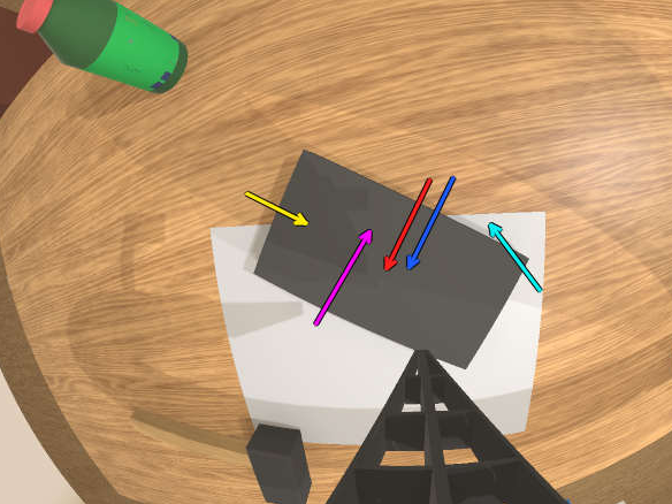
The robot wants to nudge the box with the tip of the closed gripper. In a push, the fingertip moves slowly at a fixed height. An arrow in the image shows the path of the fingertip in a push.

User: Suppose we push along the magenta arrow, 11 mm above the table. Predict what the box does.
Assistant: It slides, and turns clockwise by about 30° (seen from above).
